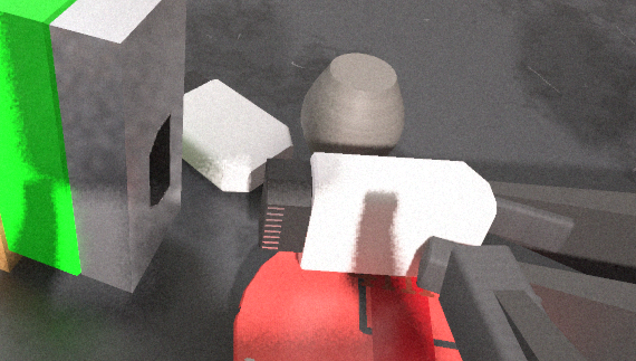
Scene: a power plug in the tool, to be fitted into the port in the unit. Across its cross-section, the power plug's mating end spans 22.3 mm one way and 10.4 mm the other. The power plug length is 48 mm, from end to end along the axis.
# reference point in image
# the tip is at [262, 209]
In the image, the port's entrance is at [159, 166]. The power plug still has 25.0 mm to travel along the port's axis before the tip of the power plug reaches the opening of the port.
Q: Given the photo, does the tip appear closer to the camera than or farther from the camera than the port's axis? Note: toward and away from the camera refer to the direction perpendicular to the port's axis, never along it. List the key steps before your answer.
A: Tip at [262, 209], port at [159, 166]
Gap along the axis ≈ 25.0 mm
Pushed straight in, it lands at [160, 177]
Its miss has a component of 3.8 px farther from the camera
Scale that way ≈ 1.28 px/mm
Offset = 3.8 / 1.28 = 3.0 mm
Answer: Farther

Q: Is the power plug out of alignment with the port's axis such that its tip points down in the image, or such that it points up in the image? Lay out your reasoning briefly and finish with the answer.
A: Tip at [262, 209]
30 mm back along its center line: [396, 218]
If it were straight, that would be at [396, 252]
The difference has a component of 33.1 px up in the image
At about 4.62 px/mm, that's 33.1 / 4.62 = 7.2 mm
Its tail end leans asin(7.2 / 30) = 14° that way, so its tip points down in the image
Answer: Down

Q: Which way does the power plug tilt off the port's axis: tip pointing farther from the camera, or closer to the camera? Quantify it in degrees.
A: Closer, 12 degrees
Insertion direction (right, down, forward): [-0.93, -0.26, 0.25]
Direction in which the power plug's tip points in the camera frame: [-1.00, -0.06, 0.02]
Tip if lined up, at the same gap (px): [263, 199]
